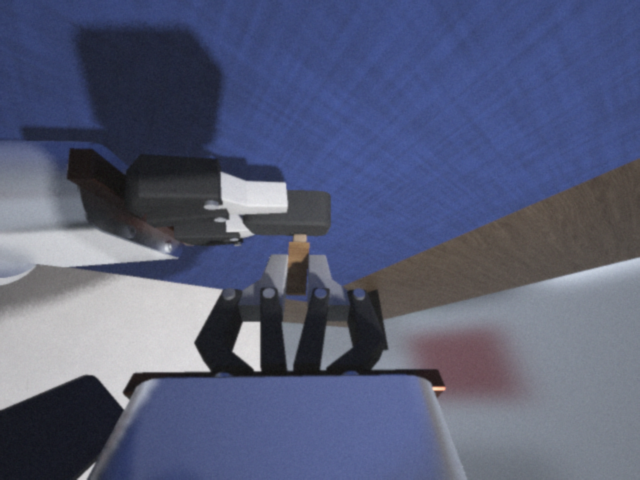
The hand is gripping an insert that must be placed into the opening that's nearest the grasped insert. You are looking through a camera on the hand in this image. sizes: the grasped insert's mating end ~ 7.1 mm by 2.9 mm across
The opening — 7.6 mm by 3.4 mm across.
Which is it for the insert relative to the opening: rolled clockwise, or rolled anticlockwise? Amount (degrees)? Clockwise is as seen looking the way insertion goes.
Hard to tell from this view: probably between 12° clockwise and 22° anticlockwise. A closer look or another angle would help.
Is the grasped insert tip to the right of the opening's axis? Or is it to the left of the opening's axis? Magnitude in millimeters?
right, 1.0 mm
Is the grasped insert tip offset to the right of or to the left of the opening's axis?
right
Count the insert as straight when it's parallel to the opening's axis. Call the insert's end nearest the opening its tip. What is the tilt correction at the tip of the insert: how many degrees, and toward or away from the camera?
20° toward the camera
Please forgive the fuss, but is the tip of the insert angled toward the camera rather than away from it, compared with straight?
No
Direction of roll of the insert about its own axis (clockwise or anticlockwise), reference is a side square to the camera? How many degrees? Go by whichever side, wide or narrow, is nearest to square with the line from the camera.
Can't tell exactly from this view: probably between 6° clockwise and 28° anticlockwise. I'd look again from closer, or from another side.
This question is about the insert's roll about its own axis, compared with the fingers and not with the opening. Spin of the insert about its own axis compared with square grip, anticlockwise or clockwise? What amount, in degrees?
Unclear from this view: somewhere between 8° clockwise and 26° anticlockwise. I'd look again from closer, or from another side.
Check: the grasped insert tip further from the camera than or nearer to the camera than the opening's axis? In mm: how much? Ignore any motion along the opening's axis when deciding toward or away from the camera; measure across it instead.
Can't tell exactly from this view: probably between 1.0 mm nearer and 9.0 mm further. A closer look or another angle would help.
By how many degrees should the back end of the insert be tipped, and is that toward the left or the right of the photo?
2°, toward the right.
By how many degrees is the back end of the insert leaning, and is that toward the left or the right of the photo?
2°, toward the left.
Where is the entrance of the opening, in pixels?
(298, 233)
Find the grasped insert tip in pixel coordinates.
(299, 235)
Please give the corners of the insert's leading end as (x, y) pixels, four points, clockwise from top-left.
(292, 234), (306, 234), (306, 237), (293, 237)
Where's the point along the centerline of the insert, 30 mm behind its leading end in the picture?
(296, 291)
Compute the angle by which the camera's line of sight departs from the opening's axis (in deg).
77°
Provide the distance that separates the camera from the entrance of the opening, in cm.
12.2 cm
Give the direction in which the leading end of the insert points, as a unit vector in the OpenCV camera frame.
[0.01, -0.85, 0.53]
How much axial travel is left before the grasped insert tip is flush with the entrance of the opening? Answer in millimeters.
0.9 mm
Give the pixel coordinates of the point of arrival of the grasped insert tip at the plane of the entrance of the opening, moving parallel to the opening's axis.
(299, 234)
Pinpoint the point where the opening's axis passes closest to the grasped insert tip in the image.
(298, 235)
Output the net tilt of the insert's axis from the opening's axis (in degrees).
20°
